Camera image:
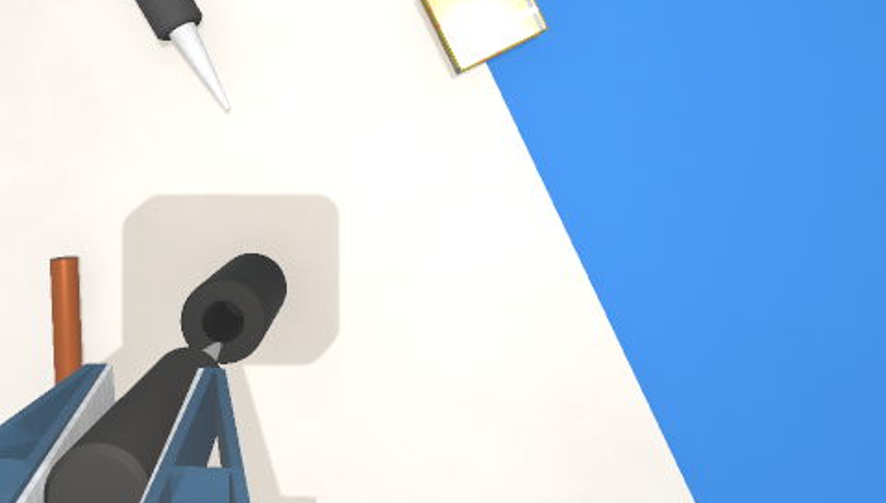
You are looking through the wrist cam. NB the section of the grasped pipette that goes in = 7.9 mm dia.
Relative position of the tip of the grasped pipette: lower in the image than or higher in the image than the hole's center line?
Lower

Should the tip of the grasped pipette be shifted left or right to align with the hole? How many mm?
0.1 mm right

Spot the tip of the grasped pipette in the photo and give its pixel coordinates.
(217,345)

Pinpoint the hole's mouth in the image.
(223,321)

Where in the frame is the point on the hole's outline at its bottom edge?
(223,343)

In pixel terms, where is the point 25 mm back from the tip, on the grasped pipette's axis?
(189,380)

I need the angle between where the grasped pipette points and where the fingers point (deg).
15.5

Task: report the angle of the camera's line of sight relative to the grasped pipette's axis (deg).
19.4

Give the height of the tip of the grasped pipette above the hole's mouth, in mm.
5.4

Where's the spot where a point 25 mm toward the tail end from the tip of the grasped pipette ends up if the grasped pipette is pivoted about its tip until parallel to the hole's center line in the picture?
(189,381)

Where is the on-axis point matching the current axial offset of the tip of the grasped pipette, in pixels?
(218,327)

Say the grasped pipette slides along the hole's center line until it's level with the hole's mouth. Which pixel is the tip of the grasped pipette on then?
(222,338)
